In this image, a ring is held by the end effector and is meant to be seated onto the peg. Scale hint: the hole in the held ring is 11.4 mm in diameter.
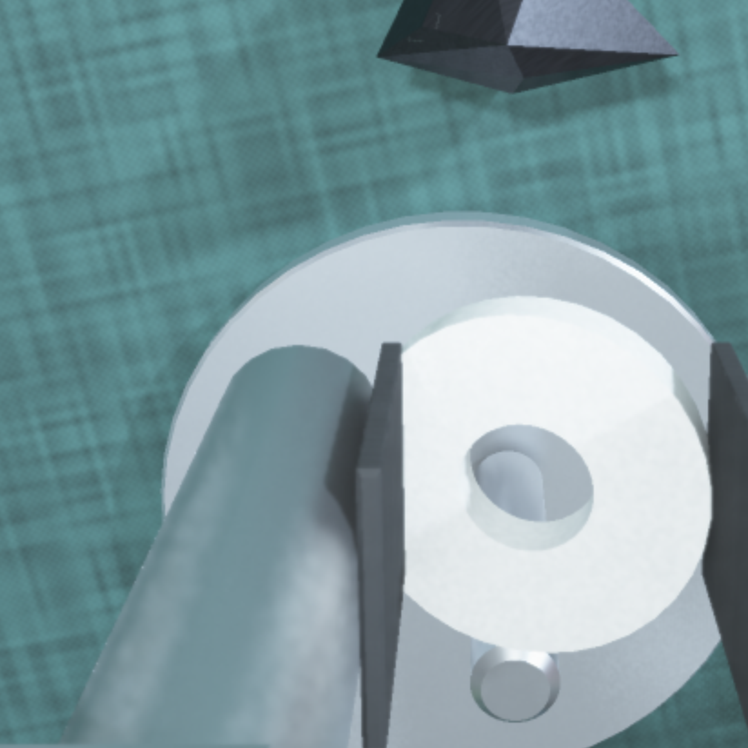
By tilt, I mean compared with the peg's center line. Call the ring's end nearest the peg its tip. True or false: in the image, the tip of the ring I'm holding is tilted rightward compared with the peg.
True
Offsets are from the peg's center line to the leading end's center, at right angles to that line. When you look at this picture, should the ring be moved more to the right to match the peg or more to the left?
left
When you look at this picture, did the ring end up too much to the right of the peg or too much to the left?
right
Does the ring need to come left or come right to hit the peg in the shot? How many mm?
Left, 3 mm
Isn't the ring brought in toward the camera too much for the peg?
Yes
